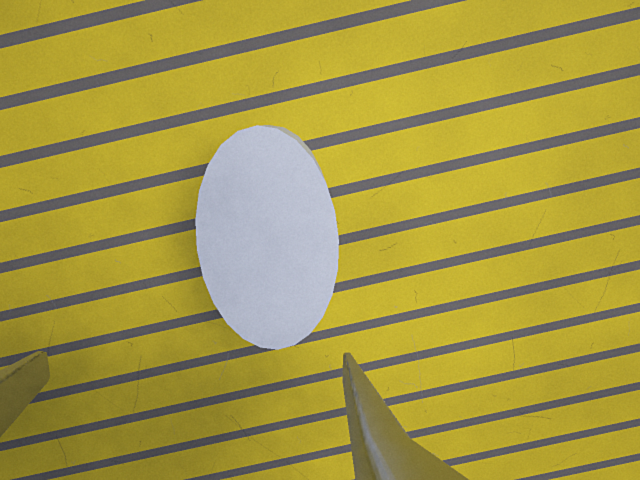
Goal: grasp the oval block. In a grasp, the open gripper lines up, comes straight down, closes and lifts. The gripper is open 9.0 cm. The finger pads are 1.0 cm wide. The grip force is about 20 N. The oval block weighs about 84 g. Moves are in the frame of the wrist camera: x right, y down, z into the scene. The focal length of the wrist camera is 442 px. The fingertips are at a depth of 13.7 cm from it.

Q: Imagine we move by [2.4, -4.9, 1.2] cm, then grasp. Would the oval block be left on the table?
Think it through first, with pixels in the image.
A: Open fingertips: [143, 207] and [411, 212]
Their height above the table: 2.0 cm
Way in: clear.
The fingers overlap it by 2.4 cm from their tips.
Width at the pads: 4.0 cm
Once gripped, the pads press on it head-on.
Weight: about 84 g
Center of mass: [273, 227], 0.6 cm horizontally from the middle of where it's gripped
The pads can hold that.
Answer: No

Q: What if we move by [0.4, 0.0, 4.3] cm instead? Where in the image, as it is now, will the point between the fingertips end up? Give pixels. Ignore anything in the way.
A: [237, 335]

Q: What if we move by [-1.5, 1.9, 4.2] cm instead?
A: [188, 383]

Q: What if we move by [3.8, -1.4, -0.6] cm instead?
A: [320, 323]

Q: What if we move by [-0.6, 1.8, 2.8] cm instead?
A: [201, 391]
